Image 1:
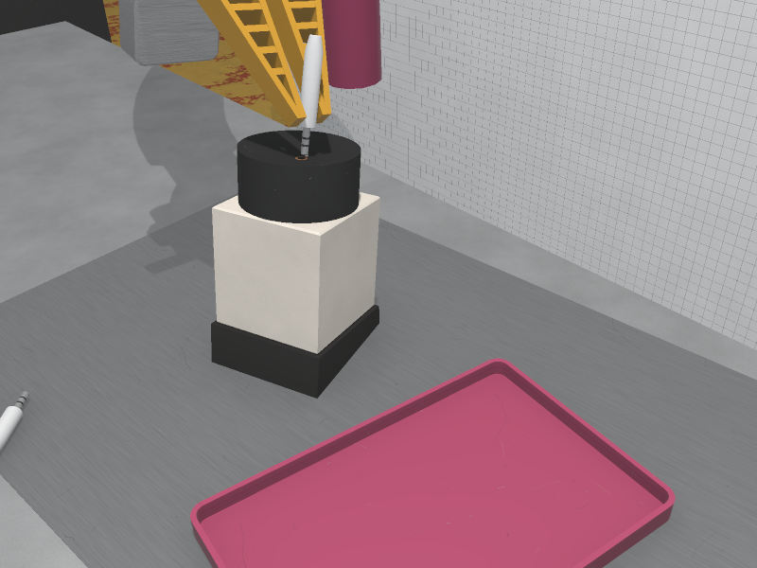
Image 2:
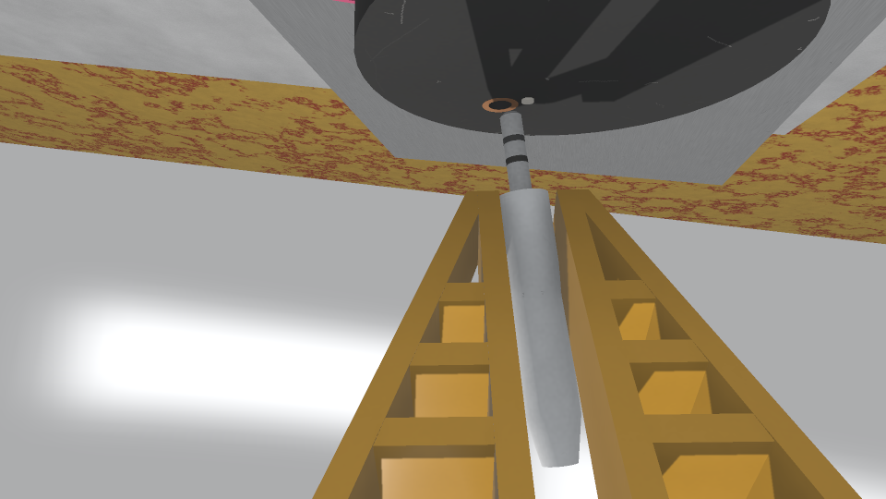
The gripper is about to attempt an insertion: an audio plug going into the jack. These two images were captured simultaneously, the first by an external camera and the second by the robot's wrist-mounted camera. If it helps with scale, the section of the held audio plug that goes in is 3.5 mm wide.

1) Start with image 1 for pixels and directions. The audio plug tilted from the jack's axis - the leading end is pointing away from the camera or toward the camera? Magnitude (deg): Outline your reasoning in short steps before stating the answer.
If it were straight, the audio plug would be seen about 73° from end-on
It's seen about 77° from end-on
Its tail end leans 77 - 73 = 4° away from the camera, so its leading end points toward the camera
So: 4 degrees toward

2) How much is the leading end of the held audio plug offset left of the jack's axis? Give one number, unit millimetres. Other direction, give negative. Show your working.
Leading end at (304, 154), jack at (301, 158)
Gap along the axis ≈ 1.6 mm
Pushed straight in, it lands at (304, 157)
Its miss has a component of 2.7 px right
Scale that way ≈ 2.09 px/mm
Offset = 2.7 / 2.09 = 1.3 mm
So: -1.3

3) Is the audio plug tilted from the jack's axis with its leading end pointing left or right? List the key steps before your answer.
Leading end at (304, 154)
50 mm back along its center line: (314, 47)
If it were straight, that would be at (305, 47)
The difference has a component of 8.9 px right
At about 2.21 px/mm, that's 8.9 / 2.21 = 4.0 mm
Its tail end leans asin(4.0 / 50) = 5° that way, so its leading end points left
So: Left

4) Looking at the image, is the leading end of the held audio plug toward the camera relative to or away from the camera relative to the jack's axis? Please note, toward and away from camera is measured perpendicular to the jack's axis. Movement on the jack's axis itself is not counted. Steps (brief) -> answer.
Image 1: leading end at (304, 154), jack at (301, 158)
Image 2: leading end at (510, 113), jack at (500, 105)
Let g be the gap along the axis, d the offset away from image 1's camera, and s the offset to the right in image 1
s ≈ 1.3 mm
In image 1 it looks 1.7 mm out along the axis: 0.95 g + 0.3 d = 1.7
In image 2 it looks 1.6 mm across the axis (right is positive): 0.62 d + 0.78 s = 1.6
Solving: g = 1.5 mm, d = 0.9 mm
So: Away

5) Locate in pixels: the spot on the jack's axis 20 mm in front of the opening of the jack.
(301, 117)

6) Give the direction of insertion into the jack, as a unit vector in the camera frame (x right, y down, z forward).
[-0.06, 0.90, 0.44]

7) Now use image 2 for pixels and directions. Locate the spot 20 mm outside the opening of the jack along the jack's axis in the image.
(503, 224)

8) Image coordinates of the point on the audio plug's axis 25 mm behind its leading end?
(531, 263)

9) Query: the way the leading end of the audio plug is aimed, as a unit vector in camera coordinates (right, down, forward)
[-0.11, -0.98, 0.19]

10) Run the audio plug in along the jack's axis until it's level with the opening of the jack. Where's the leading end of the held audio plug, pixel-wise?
(509, 104)

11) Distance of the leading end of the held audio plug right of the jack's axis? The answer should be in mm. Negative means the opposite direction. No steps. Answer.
1.6

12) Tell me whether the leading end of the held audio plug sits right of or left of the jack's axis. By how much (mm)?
1.6 mm right
